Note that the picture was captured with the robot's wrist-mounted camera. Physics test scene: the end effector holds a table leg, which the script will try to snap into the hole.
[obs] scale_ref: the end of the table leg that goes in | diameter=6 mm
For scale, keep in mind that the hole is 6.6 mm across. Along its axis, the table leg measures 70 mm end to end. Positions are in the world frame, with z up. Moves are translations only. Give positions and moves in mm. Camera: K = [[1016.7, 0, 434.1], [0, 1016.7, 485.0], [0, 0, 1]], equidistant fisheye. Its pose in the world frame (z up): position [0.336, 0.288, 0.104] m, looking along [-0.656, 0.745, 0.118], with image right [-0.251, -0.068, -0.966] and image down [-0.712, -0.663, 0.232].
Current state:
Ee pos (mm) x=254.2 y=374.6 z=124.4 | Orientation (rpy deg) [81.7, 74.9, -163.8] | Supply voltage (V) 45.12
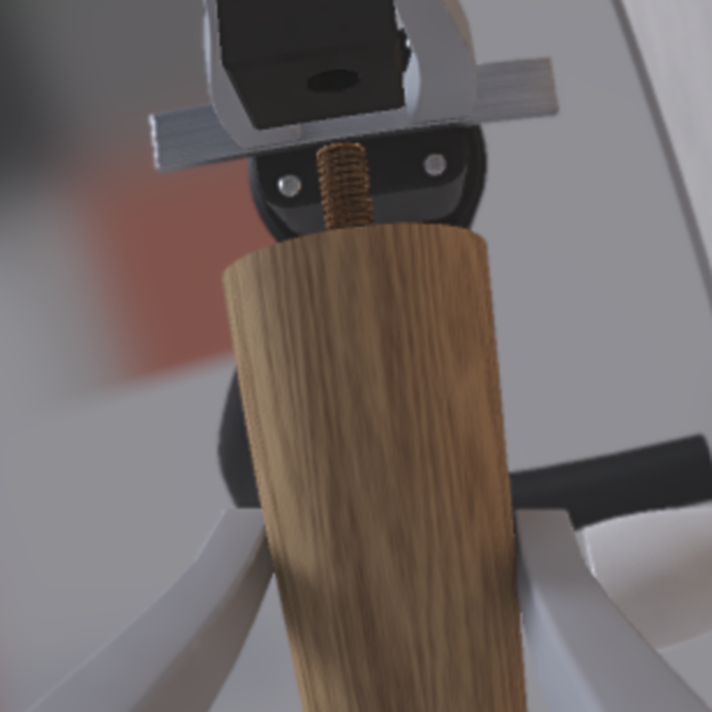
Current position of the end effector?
x=254.2 y=374.6 z=124.4

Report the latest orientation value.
[81.7, 74.9, -163.8]
